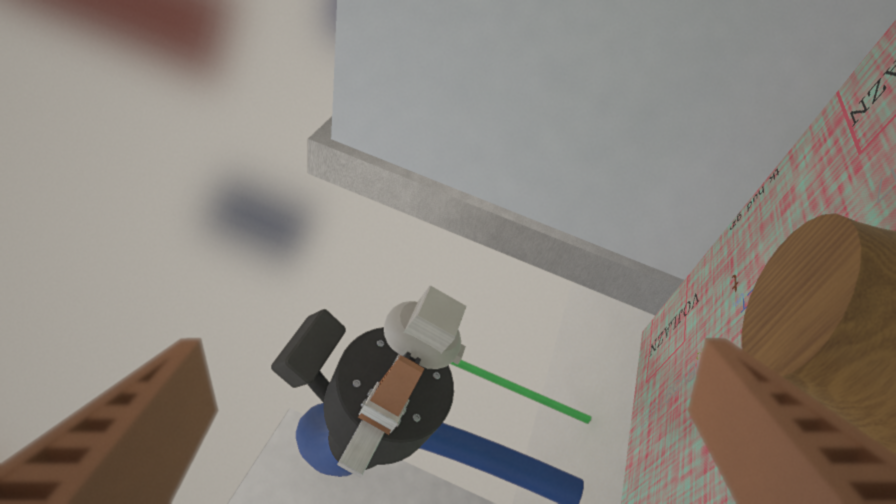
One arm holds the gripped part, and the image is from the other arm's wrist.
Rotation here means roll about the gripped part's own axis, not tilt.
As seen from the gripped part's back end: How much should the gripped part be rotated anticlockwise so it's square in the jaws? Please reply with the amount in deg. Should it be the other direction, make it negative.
4

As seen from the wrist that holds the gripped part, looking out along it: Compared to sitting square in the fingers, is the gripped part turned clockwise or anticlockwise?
Clockwise
